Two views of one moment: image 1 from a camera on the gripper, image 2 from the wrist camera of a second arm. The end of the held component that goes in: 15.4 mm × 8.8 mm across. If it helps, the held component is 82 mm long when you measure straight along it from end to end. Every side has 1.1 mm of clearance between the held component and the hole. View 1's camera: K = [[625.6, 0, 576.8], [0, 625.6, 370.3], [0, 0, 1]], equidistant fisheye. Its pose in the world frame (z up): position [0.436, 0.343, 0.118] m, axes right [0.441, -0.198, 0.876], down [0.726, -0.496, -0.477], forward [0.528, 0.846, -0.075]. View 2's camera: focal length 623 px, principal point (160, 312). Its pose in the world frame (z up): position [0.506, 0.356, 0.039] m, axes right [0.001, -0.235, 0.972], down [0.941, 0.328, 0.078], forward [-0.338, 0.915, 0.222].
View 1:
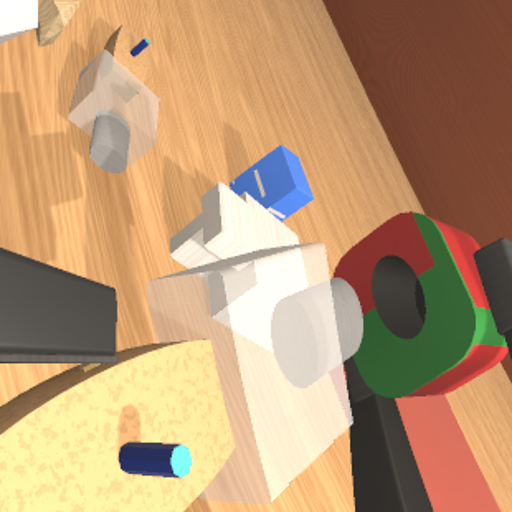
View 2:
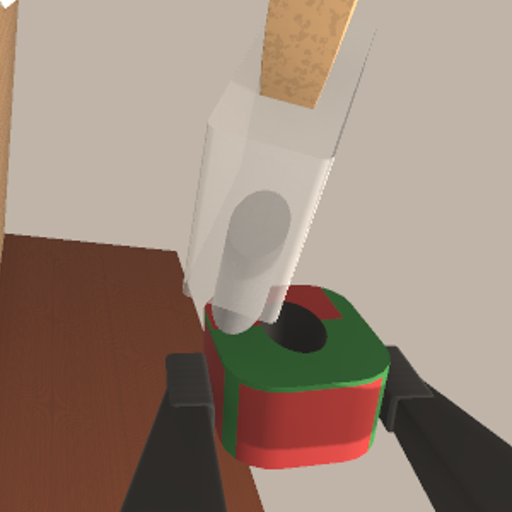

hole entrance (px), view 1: (397, 296)
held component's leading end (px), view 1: (343, 316)
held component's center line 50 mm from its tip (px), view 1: (174, 412)
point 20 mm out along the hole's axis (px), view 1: (330, 283)
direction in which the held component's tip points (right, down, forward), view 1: [0.09, -0.31, 0.95]
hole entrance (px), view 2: (292, 325)
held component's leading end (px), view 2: (238, 302)
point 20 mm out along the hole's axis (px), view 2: (303, 220)
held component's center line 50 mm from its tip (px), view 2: (315, 17)
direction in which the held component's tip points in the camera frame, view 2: [-0.07, 0.62, 0.78]
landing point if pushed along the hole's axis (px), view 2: (237, 327)
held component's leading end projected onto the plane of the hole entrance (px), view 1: (359, 318)
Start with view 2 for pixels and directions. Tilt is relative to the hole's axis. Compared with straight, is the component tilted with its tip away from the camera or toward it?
It's tilted with its tip away from the camera.
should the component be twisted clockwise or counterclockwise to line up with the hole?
counterclockwise
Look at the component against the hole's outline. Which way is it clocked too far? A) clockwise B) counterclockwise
A
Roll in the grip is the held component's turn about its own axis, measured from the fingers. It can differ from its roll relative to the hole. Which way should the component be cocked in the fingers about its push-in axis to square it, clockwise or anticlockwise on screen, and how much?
clockwise, 2°
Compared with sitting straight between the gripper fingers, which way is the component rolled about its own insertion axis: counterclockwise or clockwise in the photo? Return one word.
counterclockwise
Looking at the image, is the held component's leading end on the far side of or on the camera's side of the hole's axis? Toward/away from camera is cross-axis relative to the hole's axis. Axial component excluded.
camera's side
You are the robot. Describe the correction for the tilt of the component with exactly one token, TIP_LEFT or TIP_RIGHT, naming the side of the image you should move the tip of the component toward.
TIP_RIGHT
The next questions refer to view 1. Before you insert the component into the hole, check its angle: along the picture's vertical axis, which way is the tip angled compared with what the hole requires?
Up
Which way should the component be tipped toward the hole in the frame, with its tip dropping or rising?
dropping
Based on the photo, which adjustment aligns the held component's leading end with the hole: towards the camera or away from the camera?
towards
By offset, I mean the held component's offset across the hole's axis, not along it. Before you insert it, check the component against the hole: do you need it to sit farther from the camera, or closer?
Closer
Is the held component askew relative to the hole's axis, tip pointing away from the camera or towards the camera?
away
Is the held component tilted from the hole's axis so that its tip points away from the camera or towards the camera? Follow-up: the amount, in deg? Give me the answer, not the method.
away, 15°
